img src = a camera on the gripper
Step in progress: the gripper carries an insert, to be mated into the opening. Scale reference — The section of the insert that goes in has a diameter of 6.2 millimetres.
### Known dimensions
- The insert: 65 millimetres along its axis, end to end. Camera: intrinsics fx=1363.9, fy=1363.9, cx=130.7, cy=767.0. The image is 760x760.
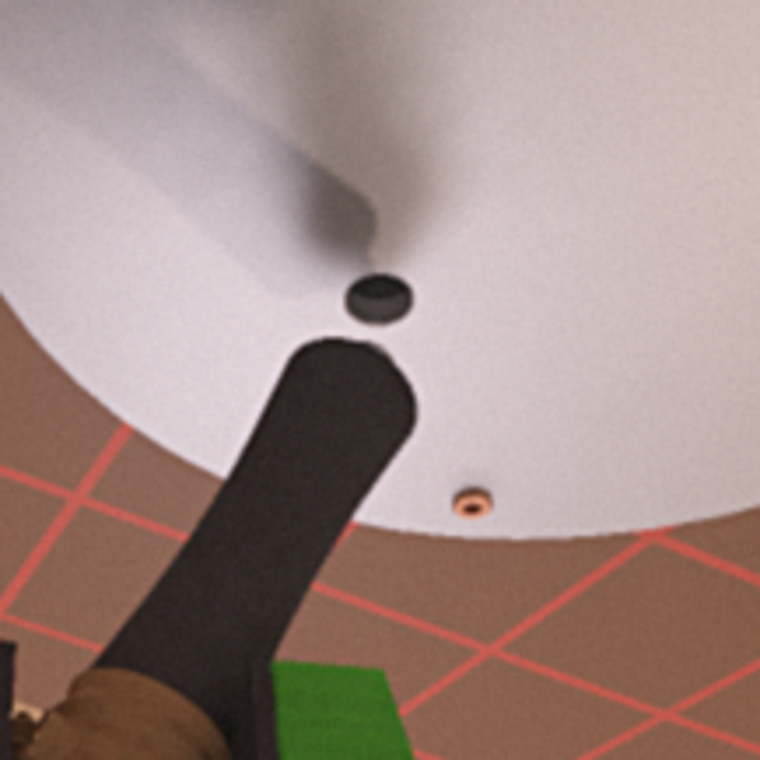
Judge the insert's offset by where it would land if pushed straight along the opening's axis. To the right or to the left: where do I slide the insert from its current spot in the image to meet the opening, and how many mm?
To the right, 0.7 mm

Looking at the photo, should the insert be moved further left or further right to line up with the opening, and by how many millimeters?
Further right, 0.7 mm

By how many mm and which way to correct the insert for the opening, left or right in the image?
0.7 mm right

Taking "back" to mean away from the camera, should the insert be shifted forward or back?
forward

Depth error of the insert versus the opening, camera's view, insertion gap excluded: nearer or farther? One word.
farther

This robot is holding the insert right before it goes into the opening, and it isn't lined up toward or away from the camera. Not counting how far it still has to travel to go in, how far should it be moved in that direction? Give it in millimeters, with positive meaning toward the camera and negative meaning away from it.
+1.0 mm

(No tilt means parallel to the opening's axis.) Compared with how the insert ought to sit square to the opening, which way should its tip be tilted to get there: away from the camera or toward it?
Toward it

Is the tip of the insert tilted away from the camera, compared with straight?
Yes

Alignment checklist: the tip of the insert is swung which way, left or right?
right

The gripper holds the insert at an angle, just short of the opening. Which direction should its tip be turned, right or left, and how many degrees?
Left, 20 degrees

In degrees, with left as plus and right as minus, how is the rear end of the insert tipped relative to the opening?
+20°
